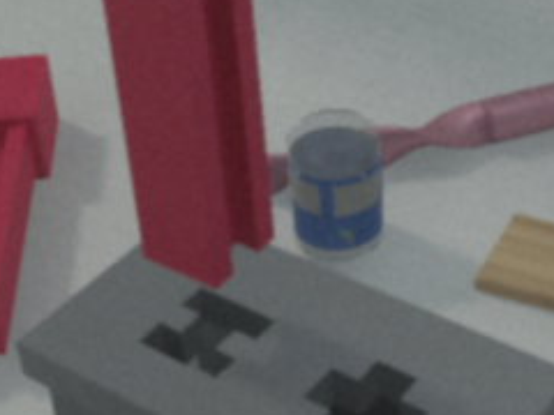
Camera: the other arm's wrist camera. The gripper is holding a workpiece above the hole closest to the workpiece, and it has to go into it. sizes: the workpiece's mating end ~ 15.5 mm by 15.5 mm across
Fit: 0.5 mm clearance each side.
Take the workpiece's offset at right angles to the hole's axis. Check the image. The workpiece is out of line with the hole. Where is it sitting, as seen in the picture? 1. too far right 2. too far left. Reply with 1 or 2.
1

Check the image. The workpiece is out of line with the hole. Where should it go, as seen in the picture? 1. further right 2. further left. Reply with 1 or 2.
2

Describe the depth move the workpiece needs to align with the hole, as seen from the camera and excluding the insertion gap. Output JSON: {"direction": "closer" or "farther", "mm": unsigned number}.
{"direction": "closer", "mm": 2.0}

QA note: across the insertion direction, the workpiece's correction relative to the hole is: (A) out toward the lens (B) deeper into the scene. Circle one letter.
A

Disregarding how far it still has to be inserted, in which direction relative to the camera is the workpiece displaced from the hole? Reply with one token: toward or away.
away
